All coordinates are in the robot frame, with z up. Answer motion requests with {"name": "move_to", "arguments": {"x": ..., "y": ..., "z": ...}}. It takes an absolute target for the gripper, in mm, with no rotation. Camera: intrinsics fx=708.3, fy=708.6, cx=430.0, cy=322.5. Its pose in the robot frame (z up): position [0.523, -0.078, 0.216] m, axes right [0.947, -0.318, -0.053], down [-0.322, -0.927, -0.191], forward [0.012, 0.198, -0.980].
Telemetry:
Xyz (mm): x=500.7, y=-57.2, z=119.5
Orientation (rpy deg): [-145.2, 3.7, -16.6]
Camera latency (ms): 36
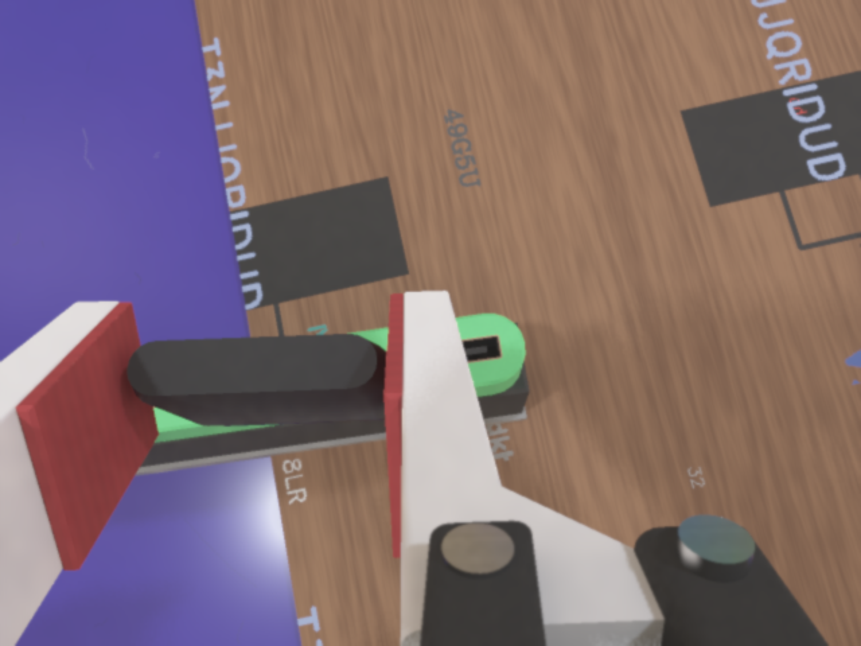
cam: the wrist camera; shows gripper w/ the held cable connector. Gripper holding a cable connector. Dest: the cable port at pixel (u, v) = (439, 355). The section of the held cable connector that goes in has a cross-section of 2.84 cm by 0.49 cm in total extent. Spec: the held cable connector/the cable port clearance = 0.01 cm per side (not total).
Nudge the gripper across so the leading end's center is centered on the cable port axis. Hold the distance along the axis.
{"name": "move_to", "arguments": {"x": 527.7, "y": -46.0, "z": 118.0}}

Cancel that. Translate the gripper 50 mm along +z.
{"name": "move_to", "arguments": {"x": 500.7, "y": -57.2, "z": 169.5}}
